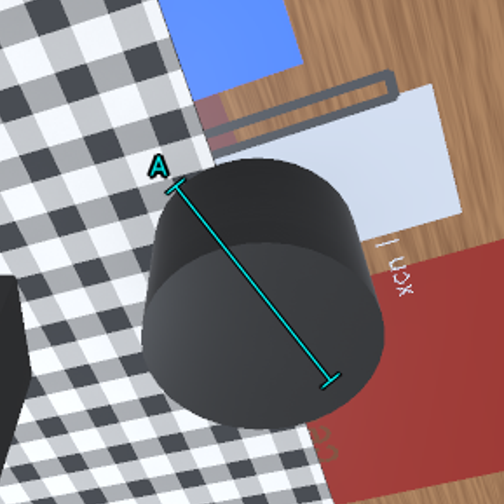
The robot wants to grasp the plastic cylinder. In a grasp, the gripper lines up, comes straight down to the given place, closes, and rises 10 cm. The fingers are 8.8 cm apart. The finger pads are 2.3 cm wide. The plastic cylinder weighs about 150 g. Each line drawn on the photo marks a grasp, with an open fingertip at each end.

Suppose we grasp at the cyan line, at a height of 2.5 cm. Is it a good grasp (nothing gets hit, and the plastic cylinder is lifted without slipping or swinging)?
Yes
